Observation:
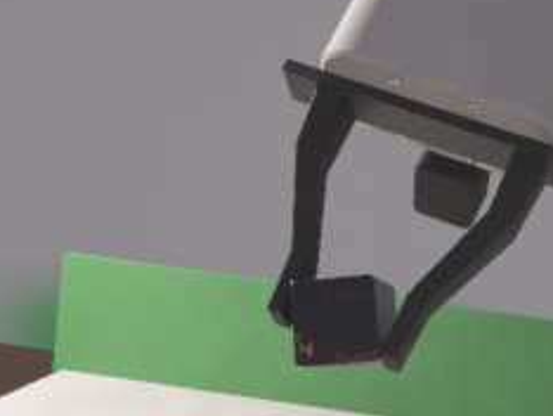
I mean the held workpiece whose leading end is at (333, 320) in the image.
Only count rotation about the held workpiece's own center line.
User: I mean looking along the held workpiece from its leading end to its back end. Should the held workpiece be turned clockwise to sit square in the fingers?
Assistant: Yes
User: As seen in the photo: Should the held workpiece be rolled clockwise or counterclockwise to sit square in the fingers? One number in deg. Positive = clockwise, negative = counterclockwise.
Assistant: 26
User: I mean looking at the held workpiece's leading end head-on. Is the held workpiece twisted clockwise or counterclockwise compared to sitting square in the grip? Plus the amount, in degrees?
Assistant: Counterclockwise, 26°
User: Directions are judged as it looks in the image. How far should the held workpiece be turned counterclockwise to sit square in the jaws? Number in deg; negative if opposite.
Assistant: -26
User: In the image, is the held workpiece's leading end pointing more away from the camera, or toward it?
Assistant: Toward
